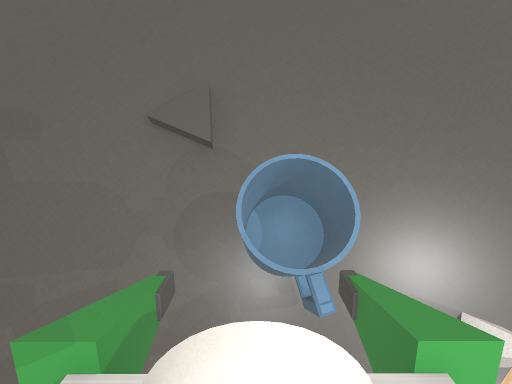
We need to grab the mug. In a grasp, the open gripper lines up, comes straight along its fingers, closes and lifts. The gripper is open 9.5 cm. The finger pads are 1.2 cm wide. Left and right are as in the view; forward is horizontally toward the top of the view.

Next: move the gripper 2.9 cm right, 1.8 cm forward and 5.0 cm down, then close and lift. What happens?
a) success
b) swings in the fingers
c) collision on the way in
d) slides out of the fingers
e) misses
a

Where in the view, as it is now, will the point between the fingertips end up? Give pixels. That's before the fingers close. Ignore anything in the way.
[294, 257]

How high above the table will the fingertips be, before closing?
6.1 cm

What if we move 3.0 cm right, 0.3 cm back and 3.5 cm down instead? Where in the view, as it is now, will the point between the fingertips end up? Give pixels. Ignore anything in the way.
[299, 286]

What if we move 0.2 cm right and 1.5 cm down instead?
[259, 281]

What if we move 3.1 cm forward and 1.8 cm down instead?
[256, 233]

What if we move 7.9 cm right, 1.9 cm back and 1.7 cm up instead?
[415, 322]

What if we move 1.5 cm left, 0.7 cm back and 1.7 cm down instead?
[233, 292]

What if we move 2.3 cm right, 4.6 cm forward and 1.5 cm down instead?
[289, 211]

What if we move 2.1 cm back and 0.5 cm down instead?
[256, 319]

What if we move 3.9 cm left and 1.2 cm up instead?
[184, 282]
